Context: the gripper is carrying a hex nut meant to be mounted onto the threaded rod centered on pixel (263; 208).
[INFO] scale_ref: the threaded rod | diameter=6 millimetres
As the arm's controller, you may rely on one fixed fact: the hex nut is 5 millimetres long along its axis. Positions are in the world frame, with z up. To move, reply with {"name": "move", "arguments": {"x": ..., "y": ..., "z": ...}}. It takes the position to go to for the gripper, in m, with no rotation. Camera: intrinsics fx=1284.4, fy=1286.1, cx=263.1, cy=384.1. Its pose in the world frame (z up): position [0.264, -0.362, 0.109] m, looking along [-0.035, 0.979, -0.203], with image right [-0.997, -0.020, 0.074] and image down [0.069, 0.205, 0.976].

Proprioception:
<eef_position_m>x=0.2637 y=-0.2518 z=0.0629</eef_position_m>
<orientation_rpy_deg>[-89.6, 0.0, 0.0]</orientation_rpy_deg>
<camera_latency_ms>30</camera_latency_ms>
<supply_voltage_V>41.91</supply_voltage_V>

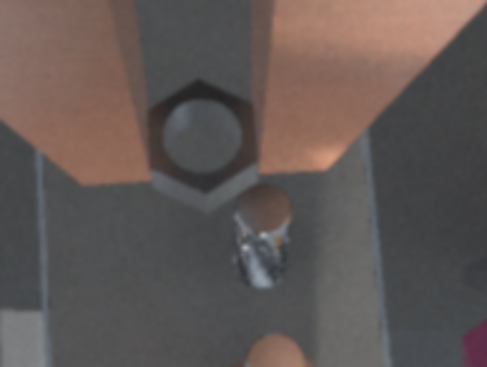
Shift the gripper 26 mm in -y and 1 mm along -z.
{"name": "move", "arguments": {"x": 0.2637, "y": -0.2778, "z": 0.0619}}
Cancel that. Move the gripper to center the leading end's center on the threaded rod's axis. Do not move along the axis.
{"name": "move", "arguments": {"x": 0.2580, "y": -0.2518, "z": 0.0640}}
